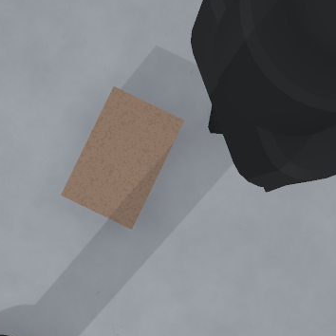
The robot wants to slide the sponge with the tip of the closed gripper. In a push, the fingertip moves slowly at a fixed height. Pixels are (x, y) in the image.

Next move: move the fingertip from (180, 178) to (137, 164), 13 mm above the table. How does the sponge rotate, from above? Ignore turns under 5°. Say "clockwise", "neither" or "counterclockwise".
neither
